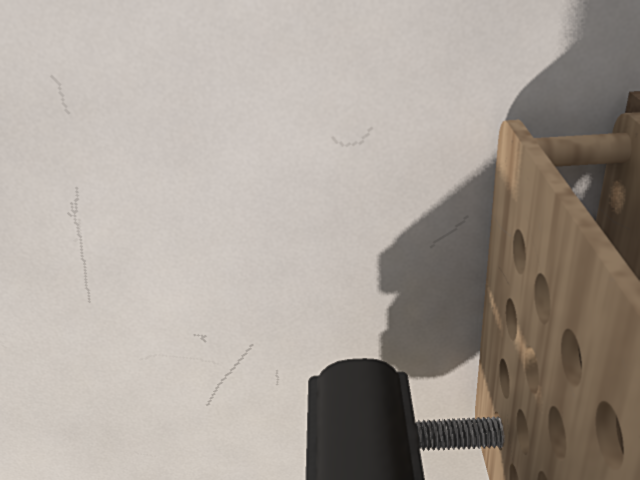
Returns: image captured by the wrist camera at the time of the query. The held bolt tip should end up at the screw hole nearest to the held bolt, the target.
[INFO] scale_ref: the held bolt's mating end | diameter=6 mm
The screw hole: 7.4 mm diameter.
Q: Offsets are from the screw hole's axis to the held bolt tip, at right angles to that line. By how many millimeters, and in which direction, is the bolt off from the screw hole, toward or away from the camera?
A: 3 mm toward the camera
